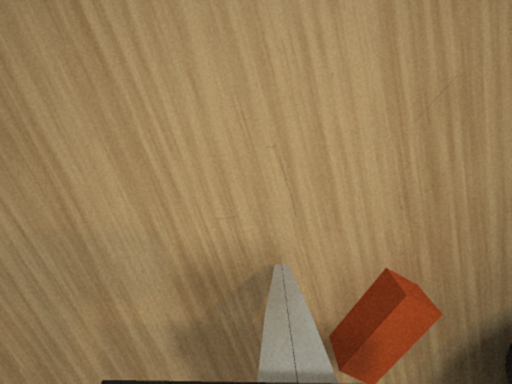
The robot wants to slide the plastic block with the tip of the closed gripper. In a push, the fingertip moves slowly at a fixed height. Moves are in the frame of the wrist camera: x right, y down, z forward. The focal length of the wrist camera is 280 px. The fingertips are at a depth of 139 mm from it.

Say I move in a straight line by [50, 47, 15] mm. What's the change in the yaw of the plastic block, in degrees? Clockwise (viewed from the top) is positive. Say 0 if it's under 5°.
-41

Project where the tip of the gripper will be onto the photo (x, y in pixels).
[369, 348]
